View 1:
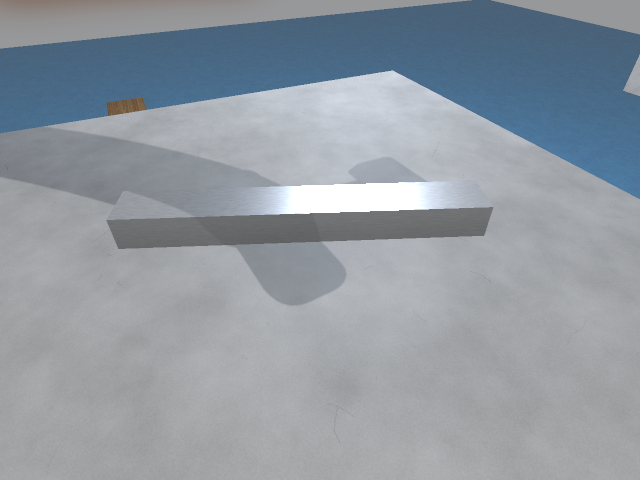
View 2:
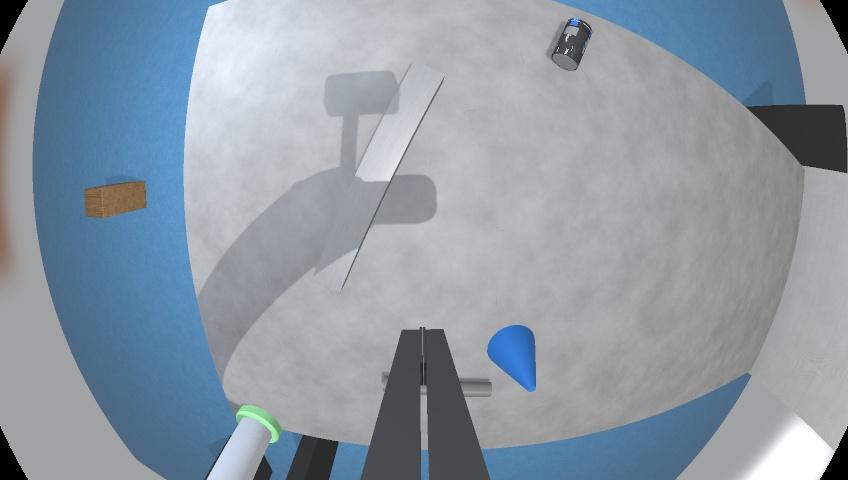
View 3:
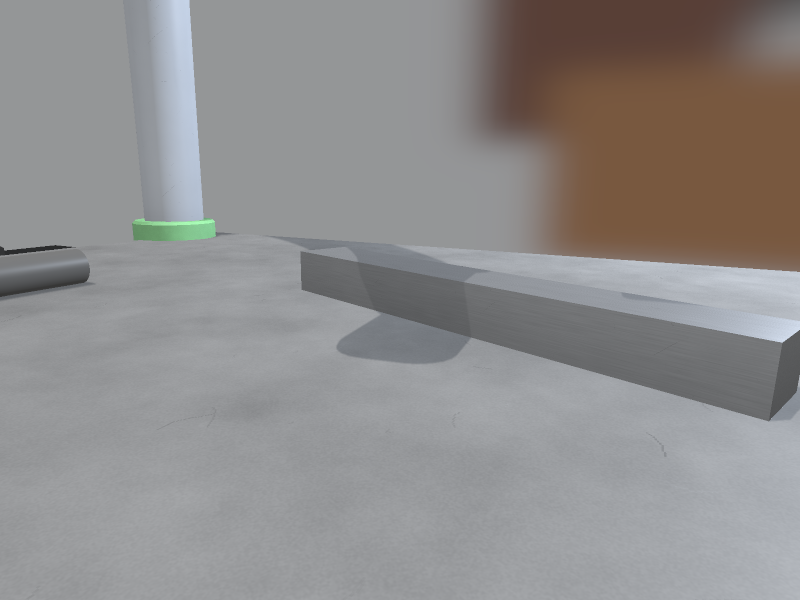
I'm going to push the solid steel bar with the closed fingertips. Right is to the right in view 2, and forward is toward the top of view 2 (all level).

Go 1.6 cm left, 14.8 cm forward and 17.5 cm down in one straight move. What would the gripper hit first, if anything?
Nothing
